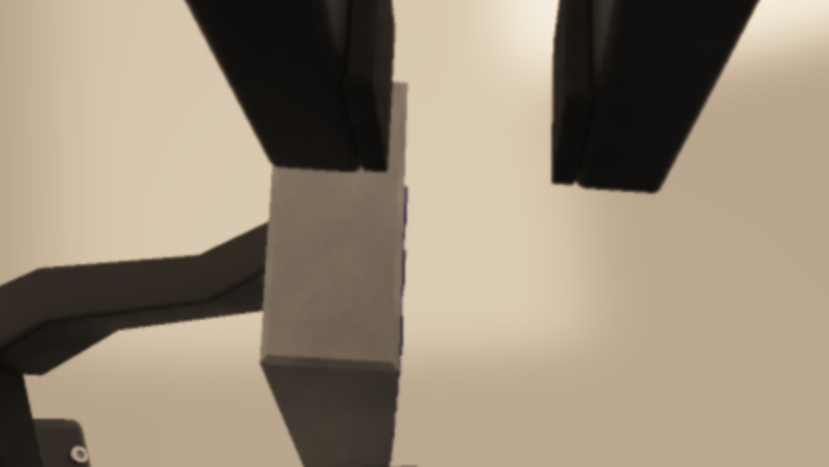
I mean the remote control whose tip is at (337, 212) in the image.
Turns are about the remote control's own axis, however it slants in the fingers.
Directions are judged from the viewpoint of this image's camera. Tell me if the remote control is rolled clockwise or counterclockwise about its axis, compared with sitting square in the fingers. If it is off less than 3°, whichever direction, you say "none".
clockwise
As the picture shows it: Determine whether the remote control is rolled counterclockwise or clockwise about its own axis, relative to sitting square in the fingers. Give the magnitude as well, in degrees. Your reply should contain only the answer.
clockwise, 16°
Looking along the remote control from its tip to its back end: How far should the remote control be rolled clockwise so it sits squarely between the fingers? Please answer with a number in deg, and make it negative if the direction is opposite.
-16
